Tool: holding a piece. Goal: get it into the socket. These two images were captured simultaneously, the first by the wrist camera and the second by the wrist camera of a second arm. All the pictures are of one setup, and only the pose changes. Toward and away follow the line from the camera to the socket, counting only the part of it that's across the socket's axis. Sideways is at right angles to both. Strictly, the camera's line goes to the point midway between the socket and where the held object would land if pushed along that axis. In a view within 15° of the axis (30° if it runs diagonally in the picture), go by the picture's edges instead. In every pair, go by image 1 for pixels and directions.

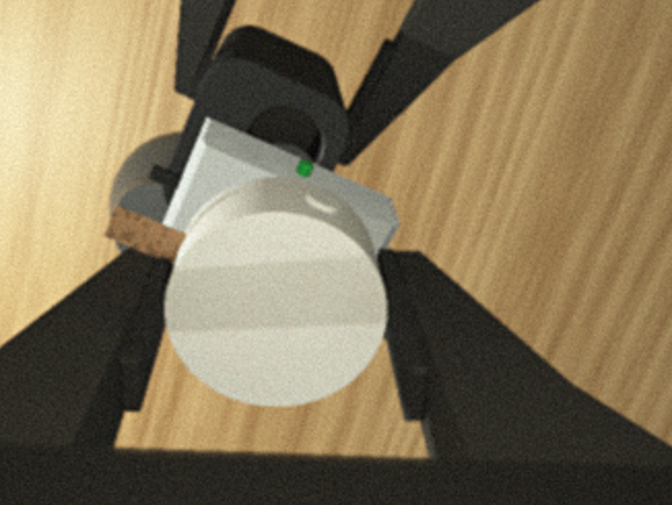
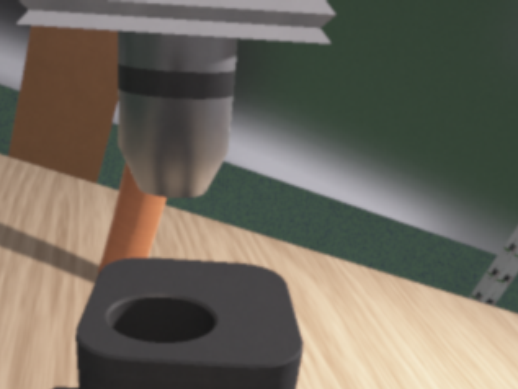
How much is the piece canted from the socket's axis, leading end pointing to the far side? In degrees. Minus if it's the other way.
0

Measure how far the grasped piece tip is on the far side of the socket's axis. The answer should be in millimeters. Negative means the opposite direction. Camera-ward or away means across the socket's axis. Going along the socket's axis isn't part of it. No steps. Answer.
-0.3

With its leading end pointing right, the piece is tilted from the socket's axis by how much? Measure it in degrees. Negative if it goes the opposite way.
0

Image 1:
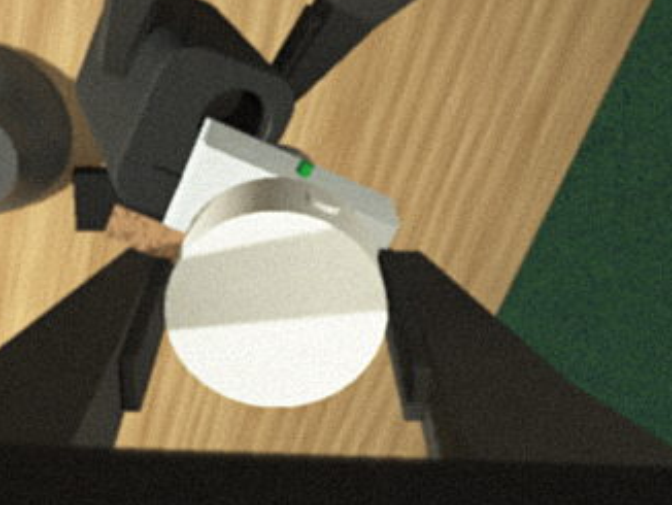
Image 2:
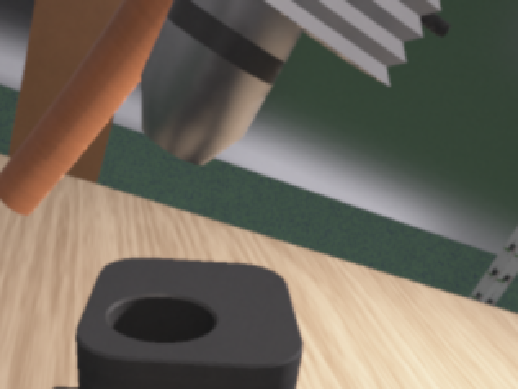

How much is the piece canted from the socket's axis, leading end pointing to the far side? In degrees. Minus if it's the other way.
23

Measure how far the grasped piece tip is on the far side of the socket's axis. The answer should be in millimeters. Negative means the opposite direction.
-1.9

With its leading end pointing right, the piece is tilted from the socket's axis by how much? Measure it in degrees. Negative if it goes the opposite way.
12

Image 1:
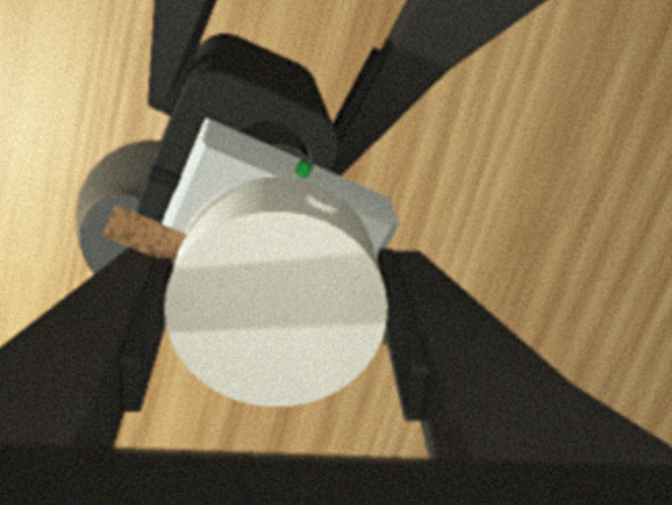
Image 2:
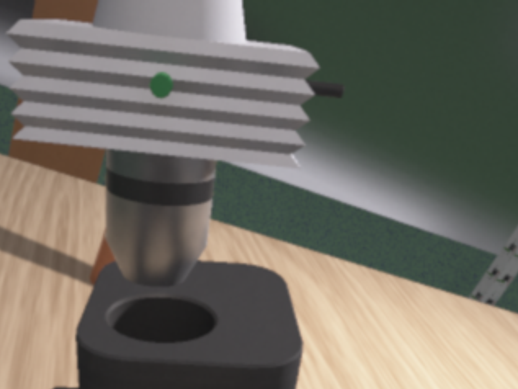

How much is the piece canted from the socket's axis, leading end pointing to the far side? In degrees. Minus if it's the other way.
0

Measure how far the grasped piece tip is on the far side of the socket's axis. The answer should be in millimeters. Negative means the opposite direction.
-0.3

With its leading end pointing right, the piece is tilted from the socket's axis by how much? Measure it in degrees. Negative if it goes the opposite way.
2

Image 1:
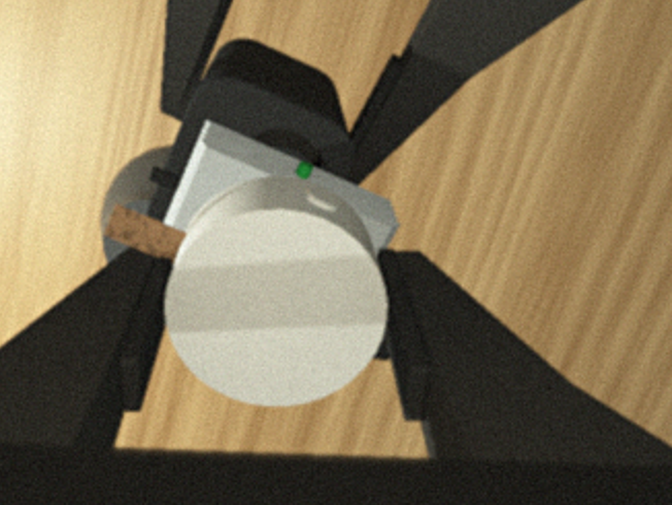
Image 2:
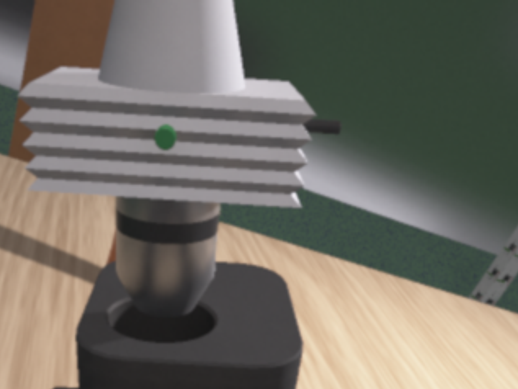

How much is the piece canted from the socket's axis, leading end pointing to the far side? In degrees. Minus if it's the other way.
1

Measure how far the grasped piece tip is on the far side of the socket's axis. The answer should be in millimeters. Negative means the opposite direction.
0.1

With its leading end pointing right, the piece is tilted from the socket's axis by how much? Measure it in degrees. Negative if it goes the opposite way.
0

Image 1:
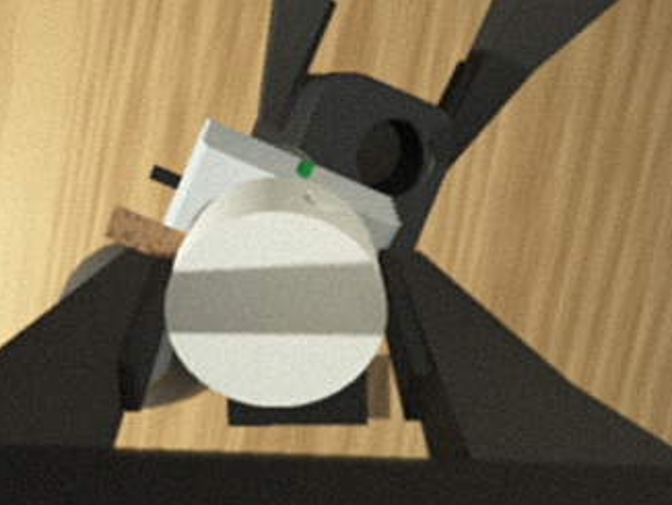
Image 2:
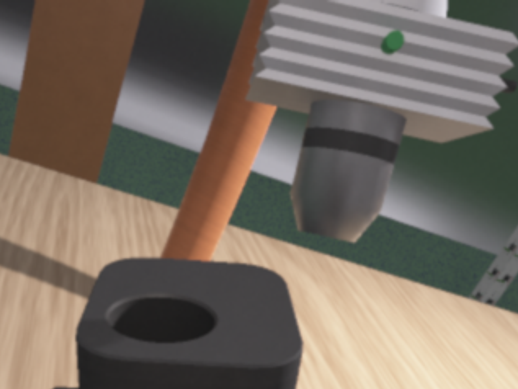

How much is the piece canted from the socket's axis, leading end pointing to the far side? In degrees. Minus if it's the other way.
9

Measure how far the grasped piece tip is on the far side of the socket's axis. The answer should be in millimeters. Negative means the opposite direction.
-26.2

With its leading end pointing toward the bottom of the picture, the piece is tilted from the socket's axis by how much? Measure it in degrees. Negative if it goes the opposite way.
-16

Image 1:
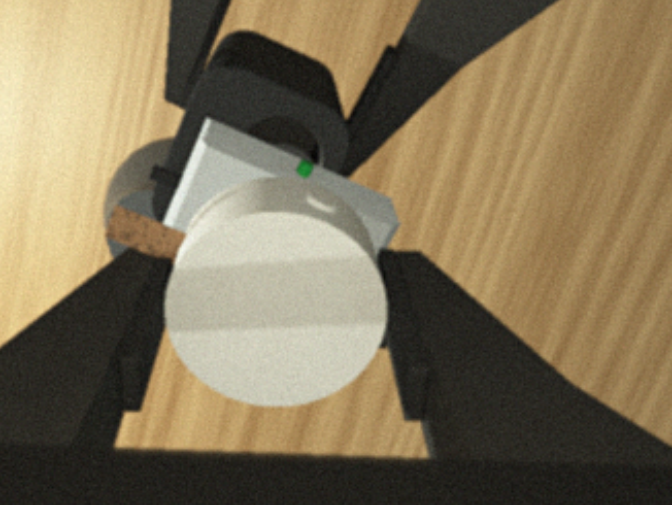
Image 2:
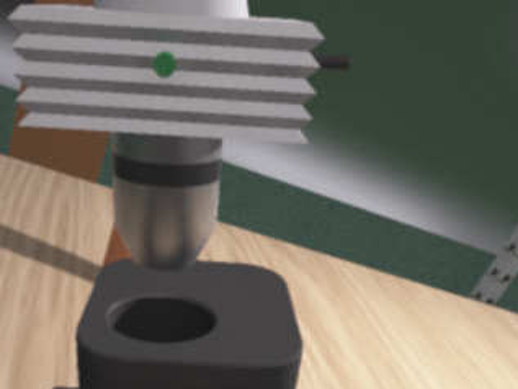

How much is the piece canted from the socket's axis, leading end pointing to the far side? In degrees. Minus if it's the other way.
0

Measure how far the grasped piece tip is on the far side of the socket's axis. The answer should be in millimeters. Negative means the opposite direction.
0.0

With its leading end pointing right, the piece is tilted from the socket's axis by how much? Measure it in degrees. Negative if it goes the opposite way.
0
